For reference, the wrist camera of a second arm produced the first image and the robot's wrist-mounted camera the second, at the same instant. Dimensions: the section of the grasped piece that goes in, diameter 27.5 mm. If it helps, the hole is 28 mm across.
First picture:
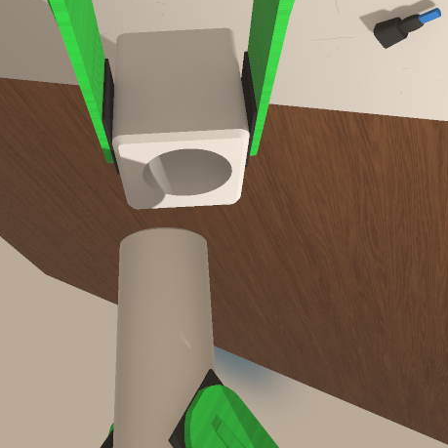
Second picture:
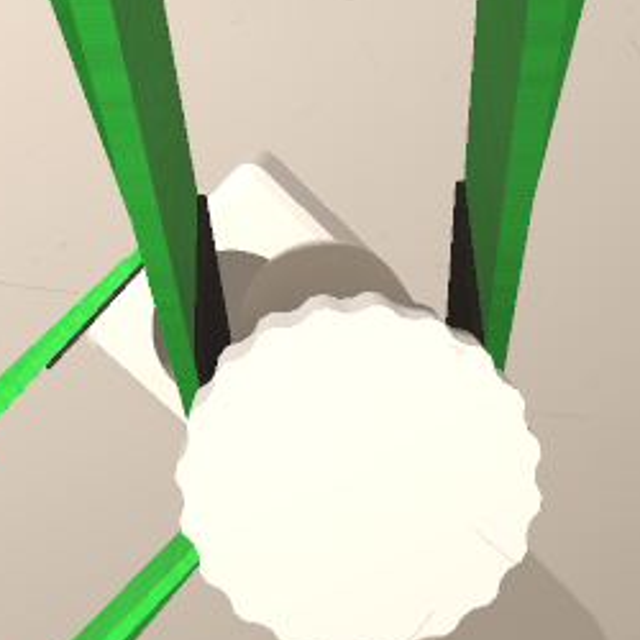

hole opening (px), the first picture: (187,174)
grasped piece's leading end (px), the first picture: (163,242)
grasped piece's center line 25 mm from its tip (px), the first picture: (164,324)
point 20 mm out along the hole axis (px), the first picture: (190,233)
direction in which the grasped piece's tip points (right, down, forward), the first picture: [-0.04, -0.85, 0.53]
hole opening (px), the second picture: (232,330)
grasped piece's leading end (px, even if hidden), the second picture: (325,324)
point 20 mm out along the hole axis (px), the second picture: (223,355)
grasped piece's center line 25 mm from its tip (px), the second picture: (331,354)
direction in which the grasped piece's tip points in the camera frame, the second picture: [-0.04, -0.27, 0.96]
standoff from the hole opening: 16.3 mm
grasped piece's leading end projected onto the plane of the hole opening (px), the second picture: (325,306)
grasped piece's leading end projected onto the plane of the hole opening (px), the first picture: (162,197)
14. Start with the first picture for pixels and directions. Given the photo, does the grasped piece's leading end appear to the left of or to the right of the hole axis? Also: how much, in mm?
8.4 mm left
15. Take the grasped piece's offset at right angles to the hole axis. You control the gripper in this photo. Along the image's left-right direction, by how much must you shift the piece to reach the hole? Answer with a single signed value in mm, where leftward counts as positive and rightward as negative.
-8.4 mm
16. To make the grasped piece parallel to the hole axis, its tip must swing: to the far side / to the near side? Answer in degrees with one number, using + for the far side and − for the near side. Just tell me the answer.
+2
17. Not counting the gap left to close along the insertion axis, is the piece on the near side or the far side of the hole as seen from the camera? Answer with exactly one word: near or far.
far
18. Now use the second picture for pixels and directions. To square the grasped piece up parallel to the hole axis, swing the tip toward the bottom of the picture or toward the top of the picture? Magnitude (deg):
1 degree up
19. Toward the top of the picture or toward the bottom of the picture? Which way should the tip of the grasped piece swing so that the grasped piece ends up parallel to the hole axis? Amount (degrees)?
1 degree up
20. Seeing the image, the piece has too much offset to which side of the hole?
The right
